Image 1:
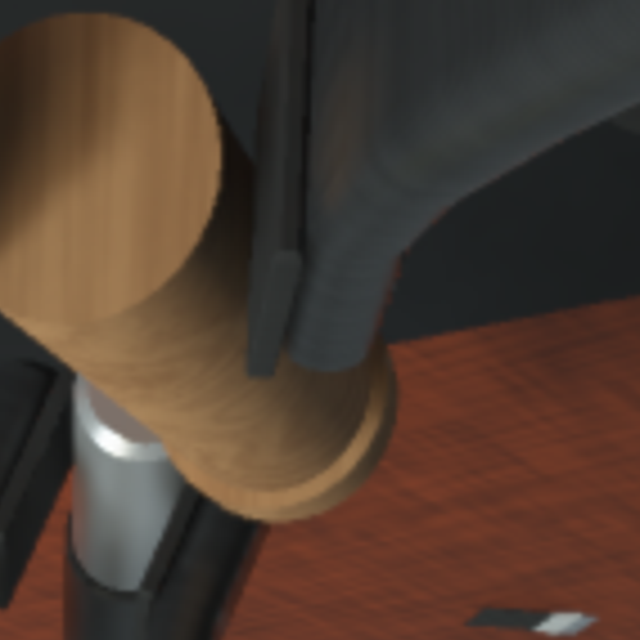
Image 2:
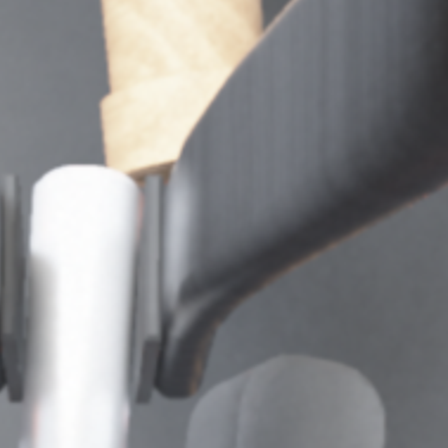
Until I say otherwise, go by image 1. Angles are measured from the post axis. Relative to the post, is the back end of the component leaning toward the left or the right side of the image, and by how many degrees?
Toward the left side, 13 degrees
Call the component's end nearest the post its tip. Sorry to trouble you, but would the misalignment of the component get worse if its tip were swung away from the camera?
Yes
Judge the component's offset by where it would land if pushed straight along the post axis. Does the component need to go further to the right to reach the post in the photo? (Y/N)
N
